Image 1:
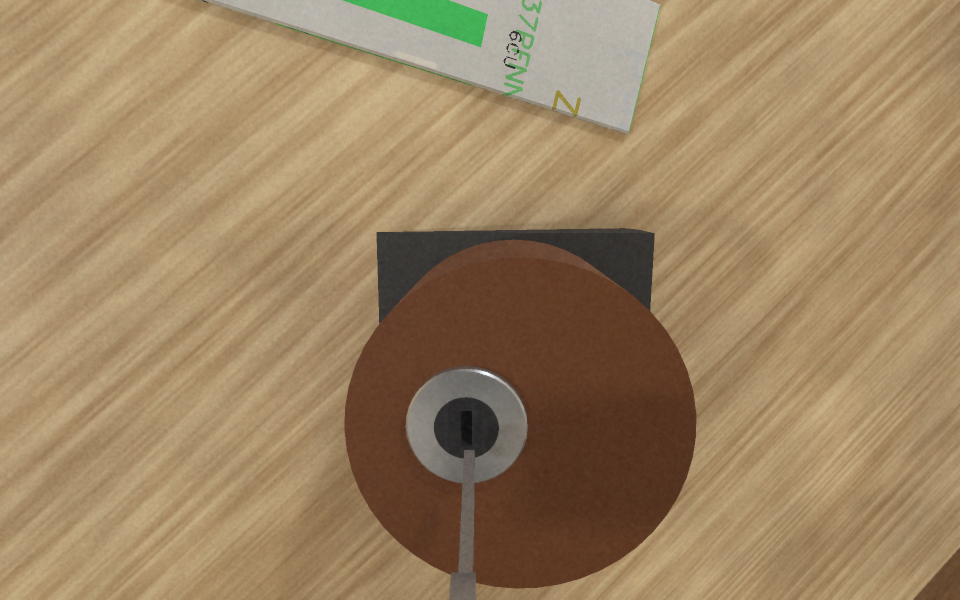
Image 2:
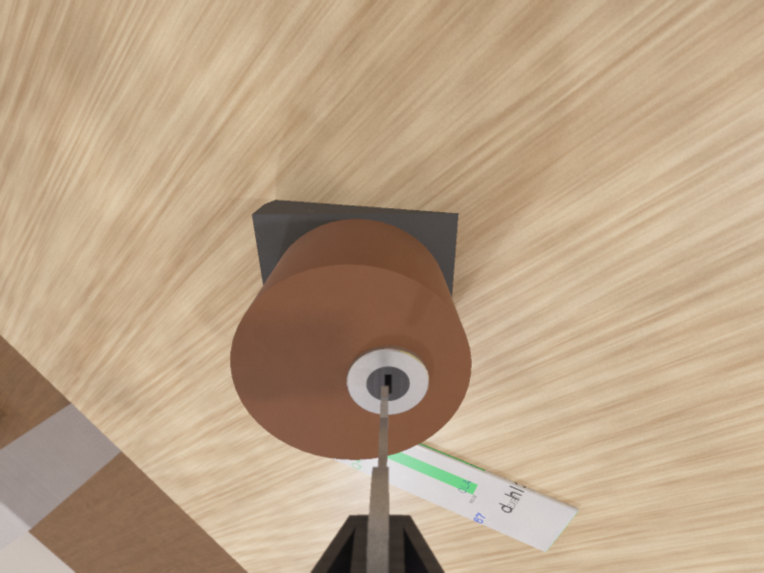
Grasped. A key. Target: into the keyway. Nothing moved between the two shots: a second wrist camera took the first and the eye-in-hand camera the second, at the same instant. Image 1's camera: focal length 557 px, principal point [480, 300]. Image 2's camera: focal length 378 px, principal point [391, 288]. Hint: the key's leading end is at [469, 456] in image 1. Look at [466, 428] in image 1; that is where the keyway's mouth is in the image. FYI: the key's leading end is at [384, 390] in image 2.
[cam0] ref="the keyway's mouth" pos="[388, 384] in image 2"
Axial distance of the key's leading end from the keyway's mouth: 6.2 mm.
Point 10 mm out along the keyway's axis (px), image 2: [388, 408]
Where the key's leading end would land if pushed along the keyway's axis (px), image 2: [384, 376]
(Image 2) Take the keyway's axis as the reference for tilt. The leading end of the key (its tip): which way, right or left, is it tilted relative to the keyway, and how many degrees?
Right, 2°
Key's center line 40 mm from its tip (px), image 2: [380, 519]
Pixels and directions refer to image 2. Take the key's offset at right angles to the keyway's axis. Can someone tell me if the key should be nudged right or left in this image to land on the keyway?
It should be nudged right.
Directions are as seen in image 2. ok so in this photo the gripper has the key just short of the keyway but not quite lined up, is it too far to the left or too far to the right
too far to the left
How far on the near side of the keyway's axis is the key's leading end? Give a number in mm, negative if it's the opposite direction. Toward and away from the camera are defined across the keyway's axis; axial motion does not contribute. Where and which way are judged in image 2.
3.0
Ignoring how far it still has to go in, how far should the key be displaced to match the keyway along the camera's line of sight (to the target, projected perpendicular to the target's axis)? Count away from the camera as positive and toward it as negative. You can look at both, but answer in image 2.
+3.0 mm
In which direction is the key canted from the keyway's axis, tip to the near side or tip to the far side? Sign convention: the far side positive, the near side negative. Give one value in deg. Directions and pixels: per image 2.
7
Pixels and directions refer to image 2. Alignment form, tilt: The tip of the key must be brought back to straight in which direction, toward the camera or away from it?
The tip must be brought back 7° toward the camera.
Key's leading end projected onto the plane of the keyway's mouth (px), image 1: [471, 442]
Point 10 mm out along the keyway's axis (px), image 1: [463, 450]
